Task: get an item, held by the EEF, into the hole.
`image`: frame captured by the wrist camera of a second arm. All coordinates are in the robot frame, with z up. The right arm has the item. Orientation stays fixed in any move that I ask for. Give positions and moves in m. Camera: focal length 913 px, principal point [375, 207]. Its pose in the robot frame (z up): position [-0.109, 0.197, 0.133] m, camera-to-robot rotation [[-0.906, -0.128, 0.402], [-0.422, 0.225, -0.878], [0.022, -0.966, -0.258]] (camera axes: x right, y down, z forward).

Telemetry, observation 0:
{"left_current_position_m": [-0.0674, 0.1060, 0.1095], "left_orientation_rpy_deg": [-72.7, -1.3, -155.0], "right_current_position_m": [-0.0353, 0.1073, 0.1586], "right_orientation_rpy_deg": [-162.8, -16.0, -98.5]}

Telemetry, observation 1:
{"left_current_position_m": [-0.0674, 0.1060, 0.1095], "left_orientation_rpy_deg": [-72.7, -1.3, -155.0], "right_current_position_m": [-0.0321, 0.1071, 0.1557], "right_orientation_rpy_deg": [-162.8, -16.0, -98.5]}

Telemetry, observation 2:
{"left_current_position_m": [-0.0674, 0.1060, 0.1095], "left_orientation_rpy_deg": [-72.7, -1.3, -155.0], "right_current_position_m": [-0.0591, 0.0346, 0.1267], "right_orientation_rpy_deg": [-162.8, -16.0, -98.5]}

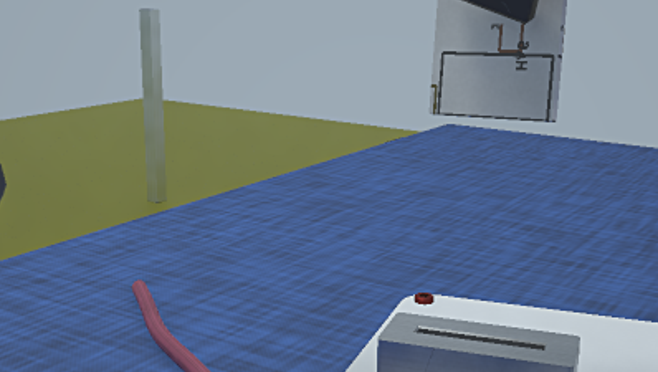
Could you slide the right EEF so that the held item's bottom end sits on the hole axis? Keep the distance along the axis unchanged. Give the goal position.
[-0.0593, 0.0346, 0.1267]

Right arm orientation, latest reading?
[-162.8, -16.0, -98.5]
